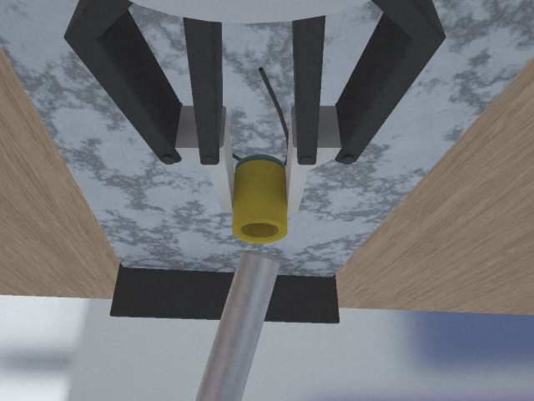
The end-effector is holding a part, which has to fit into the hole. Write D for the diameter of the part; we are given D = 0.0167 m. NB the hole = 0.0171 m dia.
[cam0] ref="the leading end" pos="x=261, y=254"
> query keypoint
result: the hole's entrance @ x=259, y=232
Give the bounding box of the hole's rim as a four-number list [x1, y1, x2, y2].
[240, 224, 278, 240]
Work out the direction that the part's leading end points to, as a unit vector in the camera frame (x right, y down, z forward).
[0.28, -0.93, 0.25]
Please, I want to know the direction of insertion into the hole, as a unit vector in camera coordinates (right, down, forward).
[0.00, -0.88, 0.48]
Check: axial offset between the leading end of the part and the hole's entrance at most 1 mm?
no
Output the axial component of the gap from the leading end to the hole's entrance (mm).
13.5 mm
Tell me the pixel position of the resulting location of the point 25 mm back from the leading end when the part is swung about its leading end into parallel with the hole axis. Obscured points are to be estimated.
x=261, y=315
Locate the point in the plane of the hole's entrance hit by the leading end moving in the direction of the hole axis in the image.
x=261, y=225
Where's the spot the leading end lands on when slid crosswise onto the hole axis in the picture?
x=259, y=261
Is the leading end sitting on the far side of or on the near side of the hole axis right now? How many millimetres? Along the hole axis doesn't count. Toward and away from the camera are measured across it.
near side, 7.4 mm
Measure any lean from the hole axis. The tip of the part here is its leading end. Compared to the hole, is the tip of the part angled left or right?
Right.
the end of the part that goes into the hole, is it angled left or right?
right
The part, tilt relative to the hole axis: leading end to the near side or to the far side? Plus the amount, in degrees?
near side, 13.7 degrees
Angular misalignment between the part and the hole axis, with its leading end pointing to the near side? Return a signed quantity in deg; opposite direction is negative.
13.7
